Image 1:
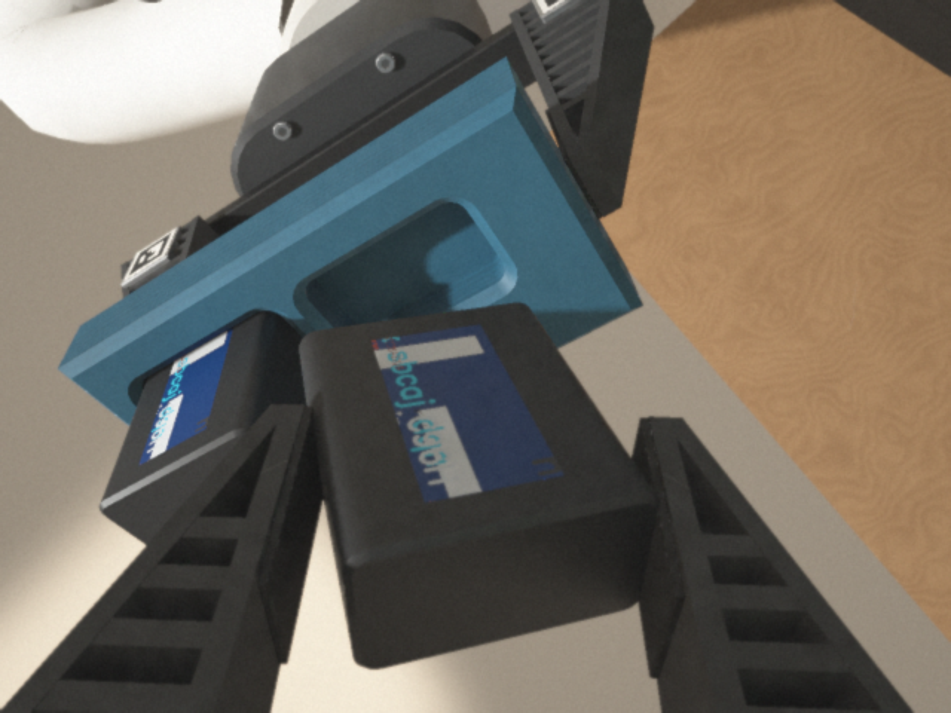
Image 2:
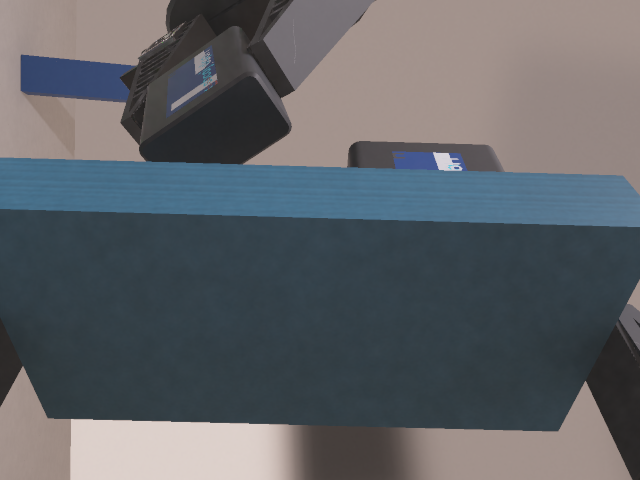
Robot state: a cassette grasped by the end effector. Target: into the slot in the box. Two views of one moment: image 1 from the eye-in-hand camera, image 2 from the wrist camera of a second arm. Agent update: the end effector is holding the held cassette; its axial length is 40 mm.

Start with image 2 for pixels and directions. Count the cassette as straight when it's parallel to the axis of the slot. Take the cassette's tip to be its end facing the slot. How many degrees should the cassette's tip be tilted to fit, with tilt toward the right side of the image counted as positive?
-11°
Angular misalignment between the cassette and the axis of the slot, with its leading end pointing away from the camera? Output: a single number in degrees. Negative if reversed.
-6
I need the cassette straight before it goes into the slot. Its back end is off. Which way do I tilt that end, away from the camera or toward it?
Toward the camera.
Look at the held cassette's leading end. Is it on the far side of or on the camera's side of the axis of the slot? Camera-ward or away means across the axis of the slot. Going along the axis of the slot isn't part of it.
camera's side
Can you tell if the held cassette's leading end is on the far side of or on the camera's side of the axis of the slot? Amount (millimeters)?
camera's side, 3.9 mm
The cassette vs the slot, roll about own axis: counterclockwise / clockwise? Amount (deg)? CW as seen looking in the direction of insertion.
clockwise, 32 deg
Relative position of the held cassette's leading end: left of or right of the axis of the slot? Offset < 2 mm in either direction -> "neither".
left
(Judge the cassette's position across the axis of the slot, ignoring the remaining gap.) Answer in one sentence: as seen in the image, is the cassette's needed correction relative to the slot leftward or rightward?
Its needed correction is rightward.
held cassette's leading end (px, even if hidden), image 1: (419, 367)
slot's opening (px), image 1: (405, 287)
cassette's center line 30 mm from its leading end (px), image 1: (481, 520)
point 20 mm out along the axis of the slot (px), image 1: (406, 358)
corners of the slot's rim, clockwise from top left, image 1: (296, 294), (457, 200), (513, 281), (360, 364)
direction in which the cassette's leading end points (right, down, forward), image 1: [-0.27, -0.54, 0.80]
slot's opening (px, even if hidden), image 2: (224, 252)
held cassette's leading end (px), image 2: (216, 139)
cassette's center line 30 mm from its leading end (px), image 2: (210, 92)
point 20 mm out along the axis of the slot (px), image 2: (238, 193)
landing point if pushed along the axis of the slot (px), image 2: (188, 226)
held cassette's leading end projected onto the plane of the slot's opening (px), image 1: (415, 247)
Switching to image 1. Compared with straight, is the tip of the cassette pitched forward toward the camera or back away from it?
The tip is pitched back away from the camera.
